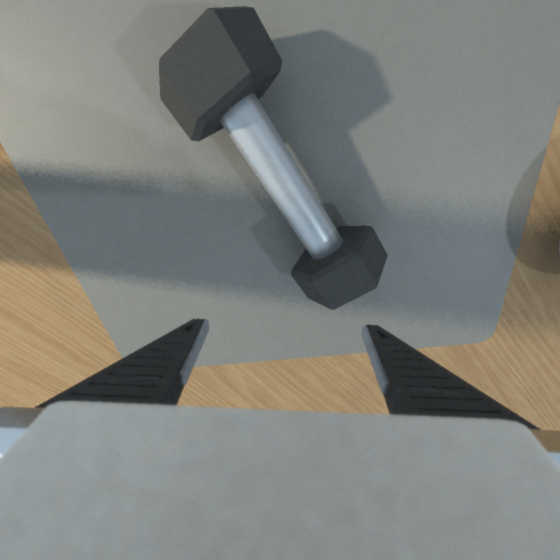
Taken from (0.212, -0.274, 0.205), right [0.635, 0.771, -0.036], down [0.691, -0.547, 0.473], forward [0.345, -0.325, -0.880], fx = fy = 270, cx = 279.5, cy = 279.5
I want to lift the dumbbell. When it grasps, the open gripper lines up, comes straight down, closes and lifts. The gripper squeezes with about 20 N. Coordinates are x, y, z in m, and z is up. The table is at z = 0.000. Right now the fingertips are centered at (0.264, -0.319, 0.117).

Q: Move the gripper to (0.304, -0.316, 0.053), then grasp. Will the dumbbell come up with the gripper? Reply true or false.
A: false

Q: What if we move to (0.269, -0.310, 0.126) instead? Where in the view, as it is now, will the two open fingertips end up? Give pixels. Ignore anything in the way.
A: (228, 334) and (395, 340)

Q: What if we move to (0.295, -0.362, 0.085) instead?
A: (211, 359) and (314, 363)

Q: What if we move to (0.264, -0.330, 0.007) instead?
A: (236, 244) and (316, 246)

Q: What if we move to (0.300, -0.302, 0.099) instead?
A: (294, 330) and (421, 335)
